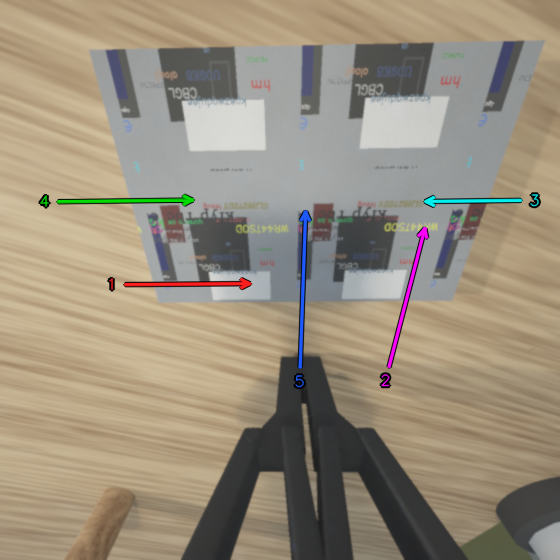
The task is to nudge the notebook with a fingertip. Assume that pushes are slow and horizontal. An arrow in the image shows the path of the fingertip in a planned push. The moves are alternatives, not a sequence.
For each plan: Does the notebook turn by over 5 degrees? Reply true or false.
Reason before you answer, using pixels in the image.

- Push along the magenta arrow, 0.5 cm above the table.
Center of mass: (306, 200)
Path: (389, 366) to (424, 228)
Looking along the push, its line passes 5.1 cm right of the center of mass.
Pushing on the right turns it counterclockwise.
Answer: true

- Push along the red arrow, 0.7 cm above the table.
Center of mass: (306, 200)
Path: (125, 284) to (249, 283)
Looking along the push, its line passes 3.6 cm right of the center of mass.
Pushing on the right turns it counterclockwise.
Answer: true
